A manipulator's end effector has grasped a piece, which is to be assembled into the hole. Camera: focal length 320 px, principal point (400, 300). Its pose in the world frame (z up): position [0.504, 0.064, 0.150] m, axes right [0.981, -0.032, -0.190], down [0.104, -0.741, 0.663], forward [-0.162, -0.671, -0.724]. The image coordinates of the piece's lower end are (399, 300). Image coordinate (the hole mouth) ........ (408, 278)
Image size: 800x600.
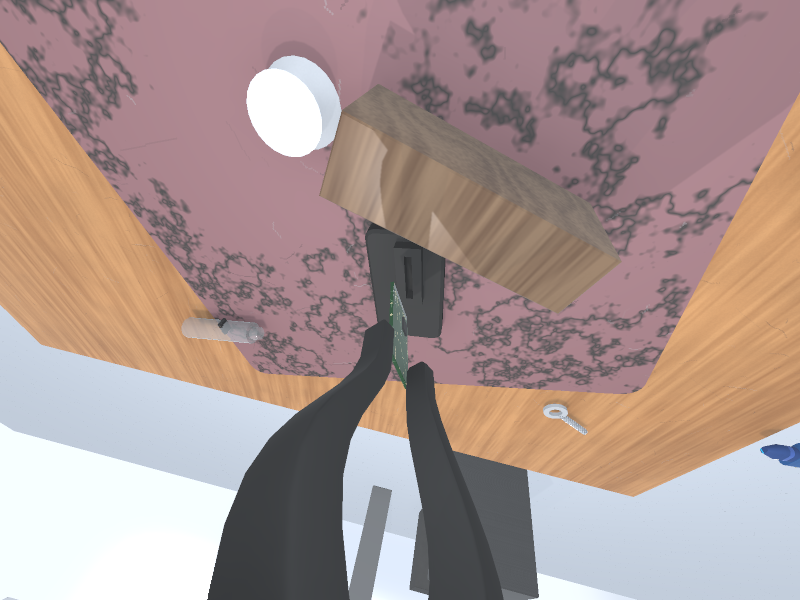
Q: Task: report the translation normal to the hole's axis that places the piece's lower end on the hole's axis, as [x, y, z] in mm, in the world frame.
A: [2.5, 3.5, 0.0]
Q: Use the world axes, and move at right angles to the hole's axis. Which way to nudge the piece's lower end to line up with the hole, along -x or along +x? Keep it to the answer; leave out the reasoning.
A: +x
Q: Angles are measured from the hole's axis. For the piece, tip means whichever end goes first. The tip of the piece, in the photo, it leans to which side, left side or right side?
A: left
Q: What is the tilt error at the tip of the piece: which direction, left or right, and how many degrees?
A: Left, 10°
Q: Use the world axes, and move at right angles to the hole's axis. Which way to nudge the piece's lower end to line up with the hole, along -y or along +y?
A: +y
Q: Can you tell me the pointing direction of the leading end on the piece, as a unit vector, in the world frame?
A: [-0.19, -0.01, -0.98]
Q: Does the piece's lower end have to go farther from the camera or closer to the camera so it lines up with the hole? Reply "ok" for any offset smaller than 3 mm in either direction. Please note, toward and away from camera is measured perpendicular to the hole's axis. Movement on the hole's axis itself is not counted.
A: Closer
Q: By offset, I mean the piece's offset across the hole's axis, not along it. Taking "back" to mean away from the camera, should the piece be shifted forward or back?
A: forward
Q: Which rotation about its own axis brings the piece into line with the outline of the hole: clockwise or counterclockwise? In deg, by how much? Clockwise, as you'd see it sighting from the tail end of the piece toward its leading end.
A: Clockwise, 12°
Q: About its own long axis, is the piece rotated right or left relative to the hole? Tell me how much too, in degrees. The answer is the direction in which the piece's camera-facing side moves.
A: Left, 12°
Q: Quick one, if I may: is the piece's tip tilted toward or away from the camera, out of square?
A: Away
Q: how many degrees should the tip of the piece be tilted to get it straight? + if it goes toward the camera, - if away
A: +3°
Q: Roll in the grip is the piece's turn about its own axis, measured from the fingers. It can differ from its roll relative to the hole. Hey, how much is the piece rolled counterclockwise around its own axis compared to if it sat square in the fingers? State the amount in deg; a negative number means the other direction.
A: -22
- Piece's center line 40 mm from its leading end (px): (399, 363)
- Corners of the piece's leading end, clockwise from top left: (390, 281), (393, 281), (407, 317), (404, 318)
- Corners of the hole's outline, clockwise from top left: (403, 256), (411, 257), (413, 298), (406, 298)
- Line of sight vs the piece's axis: 42°
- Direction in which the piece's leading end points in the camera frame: [0.00, -0.66, 0.75]
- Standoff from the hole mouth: 14.4 mm
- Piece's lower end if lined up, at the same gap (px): (403, 296)
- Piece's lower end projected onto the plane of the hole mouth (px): (404, 283)
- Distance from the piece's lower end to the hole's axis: 4.2 mm
